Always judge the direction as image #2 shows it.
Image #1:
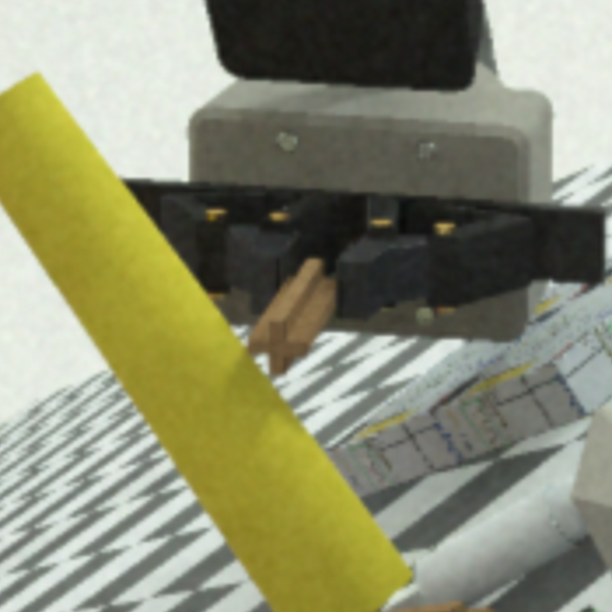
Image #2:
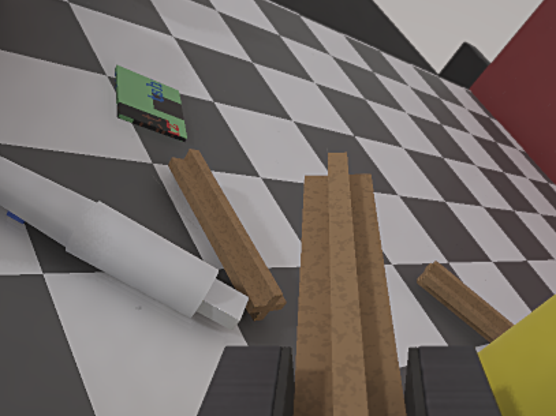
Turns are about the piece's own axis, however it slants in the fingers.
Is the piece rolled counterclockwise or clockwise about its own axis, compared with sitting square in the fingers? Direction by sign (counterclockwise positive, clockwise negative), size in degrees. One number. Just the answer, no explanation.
0
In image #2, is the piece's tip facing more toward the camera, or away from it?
away
